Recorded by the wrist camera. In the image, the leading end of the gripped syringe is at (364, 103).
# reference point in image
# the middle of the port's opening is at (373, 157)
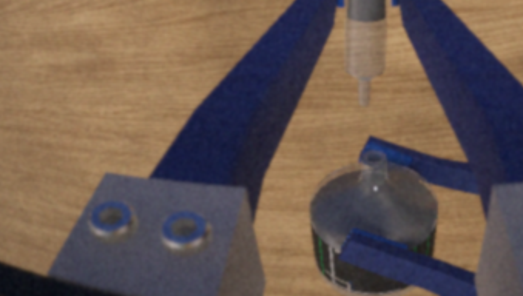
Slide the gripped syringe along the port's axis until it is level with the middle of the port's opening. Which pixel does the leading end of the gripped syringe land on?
(364, 163)
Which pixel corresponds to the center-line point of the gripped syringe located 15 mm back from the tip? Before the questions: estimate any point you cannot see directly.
(365, 57)
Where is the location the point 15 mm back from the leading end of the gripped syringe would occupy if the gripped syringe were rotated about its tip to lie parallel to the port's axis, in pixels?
(363, 60)
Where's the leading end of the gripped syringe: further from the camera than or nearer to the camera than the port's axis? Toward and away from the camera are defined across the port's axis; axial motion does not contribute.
nearer
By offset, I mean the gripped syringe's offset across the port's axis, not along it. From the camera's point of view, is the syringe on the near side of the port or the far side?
The near side.
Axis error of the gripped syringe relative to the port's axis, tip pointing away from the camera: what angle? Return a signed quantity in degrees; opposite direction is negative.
-8
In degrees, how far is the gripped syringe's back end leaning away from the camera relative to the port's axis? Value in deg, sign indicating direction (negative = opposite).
8
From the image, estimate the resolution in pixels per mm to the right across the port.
3.1
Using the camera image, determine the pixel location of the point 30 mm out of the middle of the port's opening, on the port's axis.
(373, 82)
